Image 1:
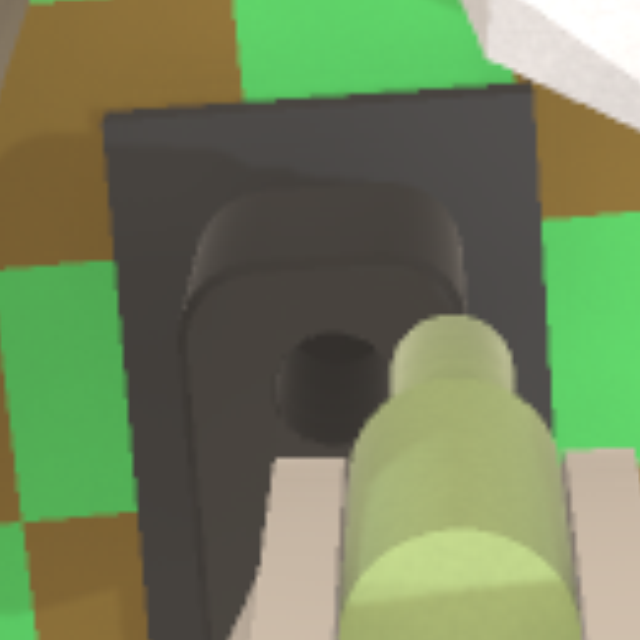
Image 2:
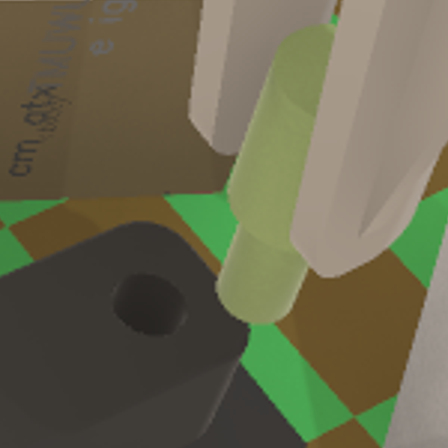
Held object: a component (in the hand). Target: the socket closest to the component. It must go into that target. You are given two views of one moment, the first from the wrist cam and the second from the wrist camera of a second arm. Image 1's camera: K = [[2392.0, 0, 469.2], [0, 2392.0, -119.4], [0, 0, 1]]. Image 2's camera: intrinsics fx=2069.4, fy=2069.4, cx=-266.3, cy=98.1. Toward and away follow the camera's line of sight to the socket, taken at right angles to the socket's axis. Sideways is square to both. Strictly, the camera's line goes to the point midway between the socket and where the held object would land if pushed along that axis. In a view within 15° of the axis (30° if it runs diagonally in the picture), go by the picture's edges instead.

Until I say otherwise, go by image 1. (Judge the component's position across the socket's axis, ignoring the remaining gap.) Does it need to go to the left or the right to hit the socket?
left
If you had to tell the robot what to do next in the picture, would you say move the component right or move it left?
I'd say move it left.
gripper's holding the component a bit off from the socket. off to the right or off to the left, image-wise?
to the right
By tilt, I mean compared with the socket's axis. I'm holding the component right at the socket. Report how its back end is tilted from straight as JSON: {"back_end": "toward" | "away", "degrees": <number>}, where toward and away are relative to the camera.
{"back_end": "away", "degrees": 2}
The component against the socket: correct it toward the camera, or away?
away
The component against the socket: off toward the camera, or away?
toward the camera
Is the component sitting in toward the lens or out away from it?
in
